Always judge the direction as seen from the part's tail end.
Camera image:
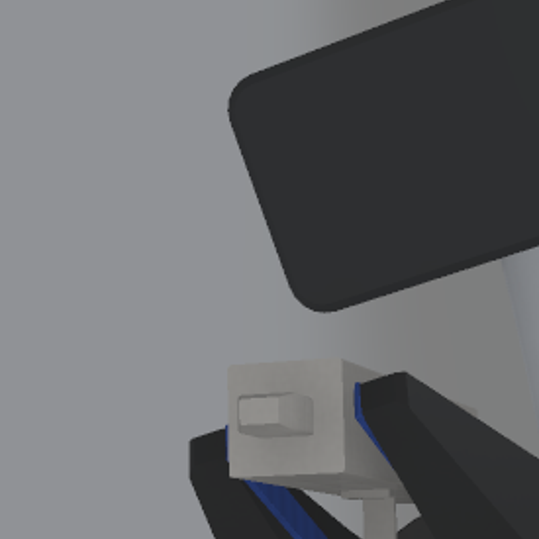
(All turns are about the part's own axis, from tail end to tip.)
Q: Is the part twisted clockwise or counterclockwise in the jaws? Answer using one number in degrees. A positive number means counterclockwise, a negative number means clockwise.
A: +14
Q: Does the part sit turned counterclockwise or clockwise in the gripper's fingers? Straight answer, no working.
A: Counterclockwise
